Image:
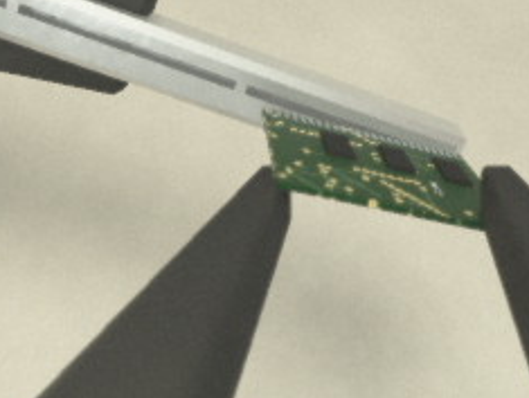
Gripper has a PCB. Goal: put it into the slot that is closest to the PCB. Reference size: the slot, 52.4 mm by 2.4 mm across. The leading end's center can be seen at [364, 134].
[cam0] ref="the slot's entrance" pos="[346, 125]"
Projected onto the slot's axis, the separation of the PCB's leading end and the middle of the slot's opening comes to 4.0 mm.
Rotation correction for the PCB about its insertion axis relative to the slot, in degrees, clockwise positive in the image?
+4
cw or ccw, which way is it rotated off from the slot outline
ccw
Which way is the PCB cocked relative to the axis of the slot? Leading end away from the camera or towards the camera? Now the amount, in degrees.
towards, 5°
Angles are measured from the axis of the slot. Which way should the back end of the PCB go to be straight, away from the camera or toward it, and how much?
Toward the camera, 5 degrees.
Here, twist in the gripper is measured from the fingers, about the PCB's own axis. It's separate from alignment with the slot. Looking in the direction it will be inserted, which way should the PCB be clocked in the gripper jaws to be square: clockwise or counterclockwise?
Counterclockwise
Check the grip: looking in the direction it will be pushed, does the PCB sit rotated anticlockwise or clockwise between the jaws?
It sits rotated clockwise between the jaws.
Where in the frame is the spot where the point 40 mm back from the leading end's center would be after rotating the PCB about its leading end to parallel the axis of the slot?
[377, 197]
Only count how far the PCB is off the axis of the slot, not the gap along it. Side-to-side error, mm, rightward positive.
4 mm
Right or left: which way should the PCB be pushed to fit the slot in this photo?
It should be pushed to the left.
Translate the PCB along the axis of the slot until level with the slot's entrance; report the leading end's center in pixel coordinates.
[363, 129]
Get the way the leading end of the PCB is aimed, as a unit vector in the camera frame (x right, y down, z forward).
[-0.21, -0.32, 0.93]
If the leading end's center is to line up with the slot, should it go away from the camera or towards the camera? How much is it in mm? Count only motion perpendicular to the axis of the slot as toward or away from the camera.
towards, 2 mm
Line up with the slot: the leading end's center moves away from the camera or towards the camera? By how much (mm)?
towards, 2 mm
